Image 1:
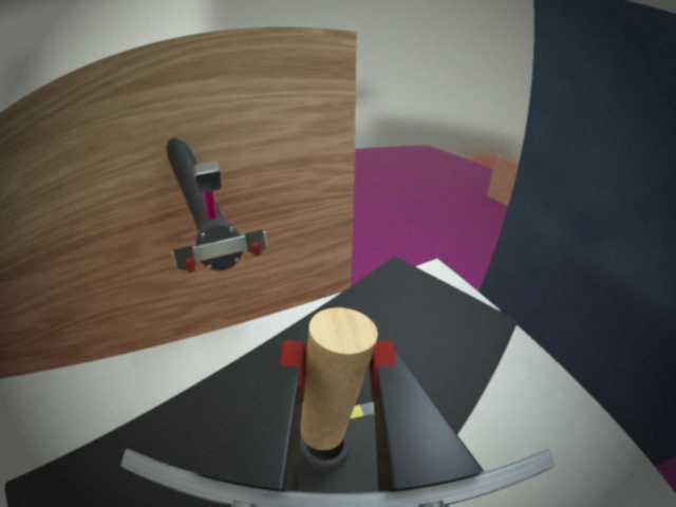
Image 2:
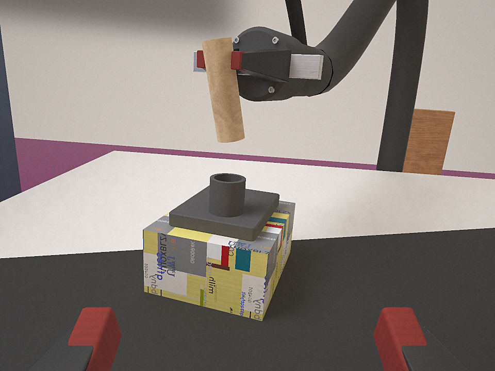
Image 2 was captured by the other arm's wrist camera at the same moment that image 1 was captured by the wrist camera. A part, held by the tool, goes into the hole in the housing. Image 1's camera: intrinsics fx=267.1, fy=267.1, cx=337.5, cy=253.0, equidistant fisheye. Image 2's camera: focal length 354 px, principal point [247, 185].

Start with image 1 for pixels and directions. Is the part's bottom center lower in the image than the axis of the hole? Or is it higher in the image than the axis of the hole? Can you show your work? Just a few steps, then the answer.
Bottom at [322, 431], hole at [325, 443]
Gap along the axis ≈ 29.1 mm
Pushed straight in, it lands at [324, 446]
Its miss has a component of 2.6 px down in the image
Scale that way ≈ 1.6 px/mm
Offset = 2.6 / 1.6 = 1.6 mm
Final answer: Lower

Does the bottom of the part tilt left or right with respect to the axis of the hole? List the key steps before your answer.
Bottom at [322, 431]
50 mm back along its center line: [336, 366]
If it were straight, that would be at [315, 384]
The difference has a component of 20.4 px right
At about 3.09 px/mm, that's 20.4 / 3.09 = 6.6 mm
Its upper end leans asin(6.6 / 50) = 8° that way, so its bottom points left
Final answer: Left

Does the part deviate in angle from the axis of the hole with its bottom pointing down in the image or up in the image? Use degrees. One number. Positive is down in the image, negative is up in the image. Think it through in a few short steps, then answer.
Bottom at [322, 431]
50 mm back along its center line: [336, 366]
If it were straight, that would be at [315, 384]
The difference has a component of 19.8 px up in the image
At about 2.6 px/mm, that's 19.8 / 2.6 = 7.6 mm
Its upper end leans asin(7.6 / 50) = 9° that way, so its bottom points down in the image
Final answer: 9
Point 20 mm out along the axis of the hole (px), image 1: [323, 433]
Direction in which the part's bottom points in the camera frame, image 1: [-0.13, 0.90, 0.43]
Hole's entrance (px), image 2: [228, 177]
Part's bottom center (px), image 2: [231, 139]
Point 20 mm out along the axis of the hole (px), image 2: [229, 151]
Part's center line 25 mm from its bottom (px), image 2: [226, 104]
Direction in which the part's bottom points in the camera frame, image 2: [0.13, 0.93, 0.35]
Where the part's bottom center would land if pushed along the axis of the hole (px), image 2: [229, 177]

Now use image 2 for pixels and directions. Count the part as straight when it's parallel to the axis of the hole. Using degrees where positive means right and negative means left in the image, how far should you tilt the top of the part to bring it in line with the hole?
11°

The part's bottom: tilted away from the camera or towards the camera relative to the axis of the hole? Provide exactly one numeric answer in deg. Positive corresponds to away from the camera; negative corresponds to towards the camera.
4
